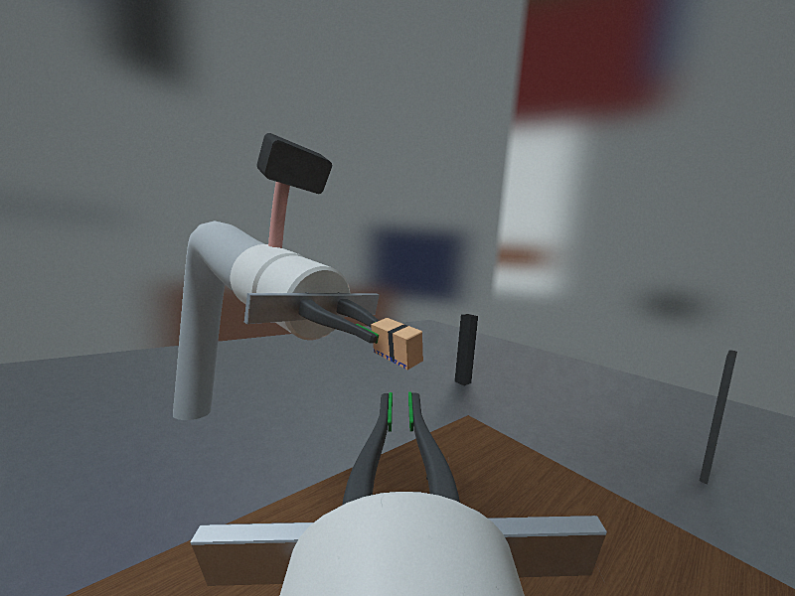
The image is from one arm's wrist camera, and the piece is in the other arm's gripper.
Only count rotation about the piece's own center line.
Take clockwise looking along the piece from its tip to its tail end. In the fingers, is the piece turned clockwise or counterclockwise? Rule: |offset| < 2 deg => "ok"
counterclockwise
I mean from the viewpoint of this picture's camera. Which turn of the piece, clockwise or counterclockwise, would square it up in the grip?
clockwise
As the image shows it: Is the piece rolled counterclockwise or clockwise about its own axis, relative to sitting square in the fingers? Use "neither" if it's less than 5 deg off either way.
counterclockwise
